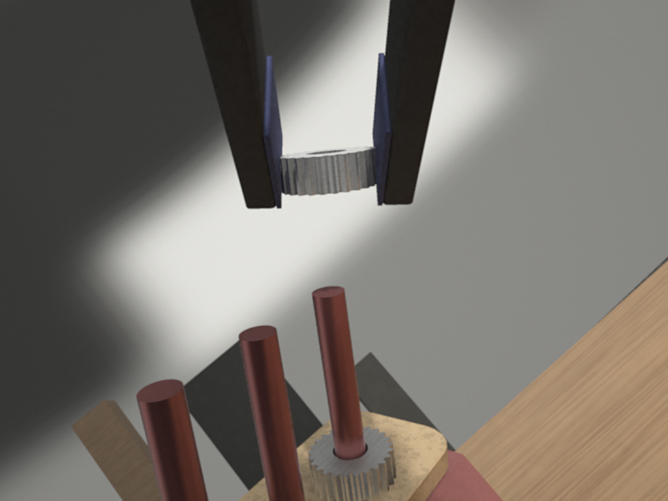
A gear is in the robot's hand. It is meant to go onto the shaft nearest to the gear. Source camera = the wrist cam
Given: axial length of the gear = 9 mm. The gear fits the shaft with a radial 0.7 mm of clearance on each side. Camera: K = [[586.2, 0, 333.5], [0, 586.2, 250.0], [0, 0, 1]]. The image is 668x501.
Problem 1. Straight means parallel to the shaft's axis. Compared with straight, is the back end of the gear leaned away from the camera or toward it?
Away from the camera

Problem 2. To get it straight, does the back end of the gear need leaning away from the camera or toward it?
Toward the camera

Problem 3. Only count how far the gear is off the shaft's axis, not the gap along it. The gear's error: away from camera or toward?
Away from the camera.

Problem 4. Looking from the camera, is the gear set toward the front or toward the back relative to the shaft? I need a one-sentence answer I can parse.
It is set toward the back.

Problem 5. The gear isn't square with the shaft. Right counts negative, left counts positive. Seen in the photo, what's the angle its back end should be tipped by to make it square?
2°

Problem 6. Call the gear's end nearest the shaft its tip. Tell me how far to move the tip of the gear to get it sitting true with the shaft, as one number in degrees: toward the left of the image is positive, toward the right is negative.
-2°
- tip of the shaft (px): [328, 291]
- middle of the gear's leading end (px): [329, 187]
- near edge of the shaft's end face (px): [328, 297]
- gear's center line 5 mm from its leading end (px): [327, 167]
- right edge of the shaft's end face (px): [344, 289]
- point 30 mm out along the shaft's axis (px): [312, 178]
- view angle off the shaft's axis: 71 degrees
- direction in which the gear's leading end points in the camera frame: [0.10, 0.97, 0.23]
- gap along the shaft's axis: 26.8 mm
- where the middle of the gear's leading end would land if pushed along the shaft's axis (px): [343, 287]
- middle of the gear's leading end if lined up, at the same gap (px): [313, 190]
